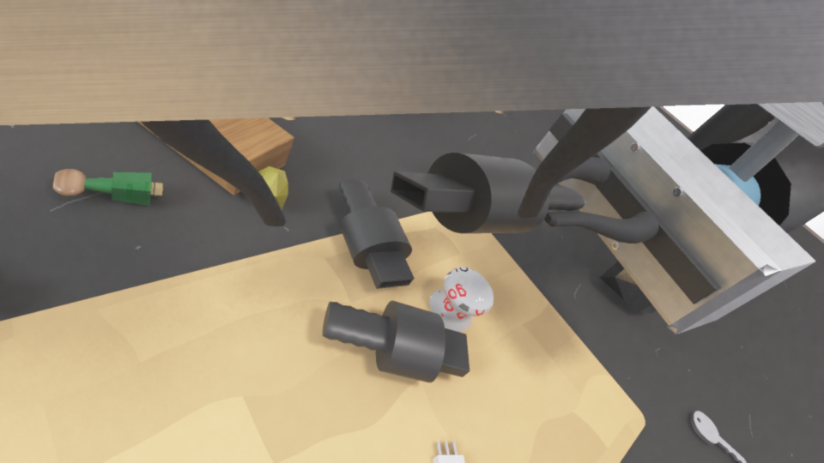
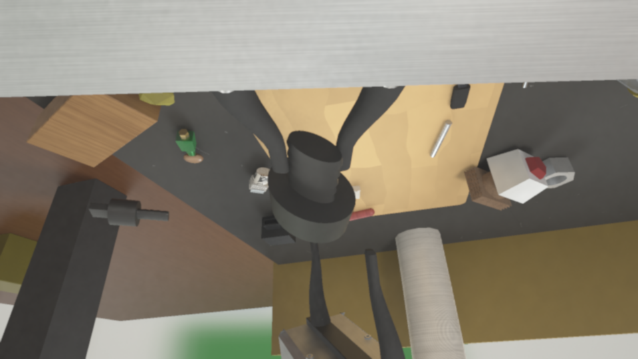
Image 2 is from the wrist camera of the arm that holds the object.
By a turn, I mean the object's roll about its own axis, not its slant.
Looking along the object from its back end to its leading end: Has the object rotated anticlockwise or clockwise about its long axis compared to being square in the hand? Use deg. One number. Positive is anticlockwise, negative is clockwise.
-30
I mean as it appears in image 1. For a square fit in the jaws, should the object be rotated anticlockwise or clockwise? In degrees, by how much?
30° clockwise
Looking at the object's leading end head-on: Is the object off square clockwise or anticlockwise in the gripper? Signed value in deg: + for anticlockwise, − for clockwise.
30
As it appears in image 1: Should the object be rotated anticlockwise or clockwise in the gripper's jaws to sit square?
Clockwise
